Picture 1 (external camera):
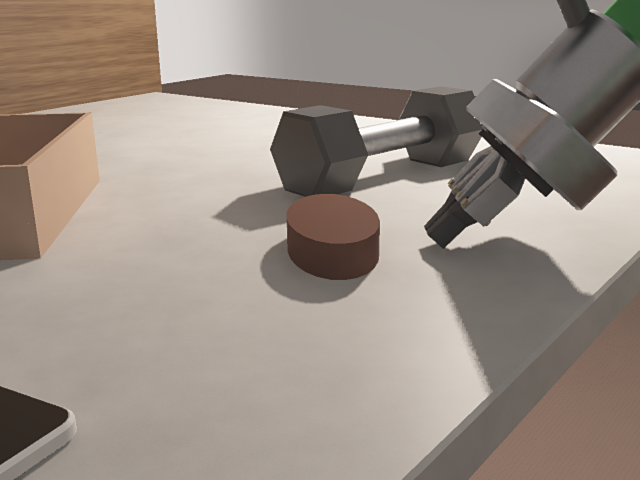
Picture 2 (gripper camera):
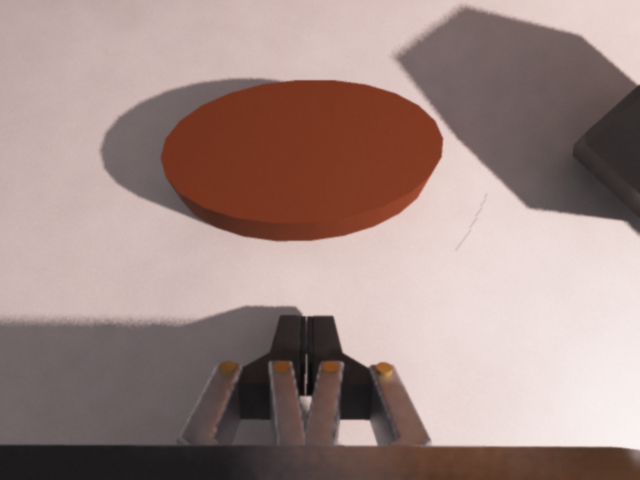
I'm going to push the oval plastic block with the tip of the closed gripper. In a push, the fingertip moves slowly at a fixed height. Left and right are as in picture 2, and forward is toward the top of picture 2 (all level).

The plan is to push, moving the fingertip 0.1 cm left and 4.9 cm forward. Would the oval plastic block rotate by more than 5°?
No
